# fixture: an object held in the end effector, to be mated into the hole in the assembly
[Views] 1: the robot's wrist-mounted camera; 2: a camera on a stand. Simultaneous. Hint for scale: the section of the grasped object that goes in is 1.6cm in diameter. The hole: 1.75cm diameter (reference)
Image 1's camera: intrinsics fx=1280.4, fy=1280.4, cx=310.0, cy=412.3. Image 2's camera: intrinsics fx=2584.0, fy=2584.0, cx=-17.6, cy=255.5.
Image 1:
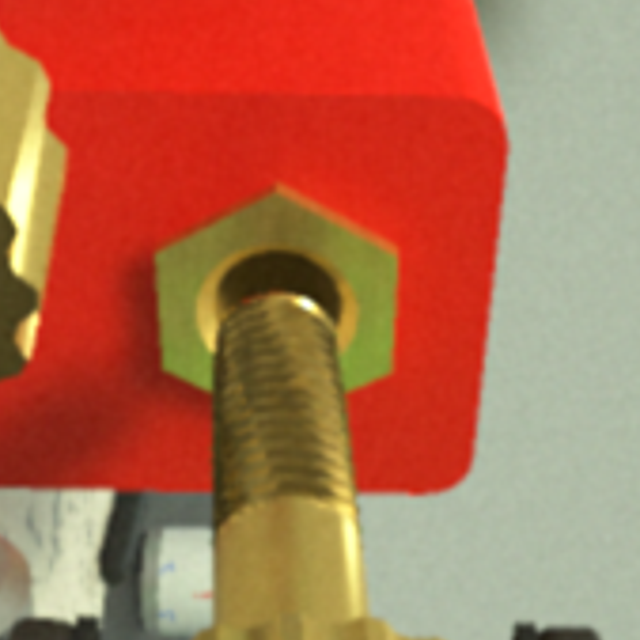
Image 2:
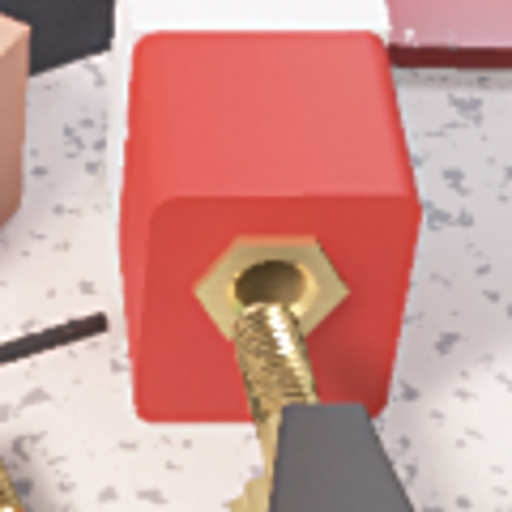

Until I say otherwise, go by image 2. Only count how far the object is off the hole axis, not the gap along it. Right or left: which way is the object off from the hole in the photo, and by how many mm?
Left, 2.7 mm
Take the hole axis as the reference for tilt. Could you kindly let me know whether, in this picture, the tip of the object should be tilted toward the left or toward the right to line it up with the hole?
The tip should be tilted toward the right.
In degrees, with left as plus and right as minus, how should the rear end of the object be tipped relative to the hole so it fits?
+3°
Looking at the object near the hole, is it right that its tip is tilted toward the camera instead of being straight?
No
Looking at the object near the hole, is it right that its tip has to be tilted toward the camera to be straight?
Yes
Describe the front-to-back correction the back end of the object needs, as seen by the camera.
Leaning away from the camera
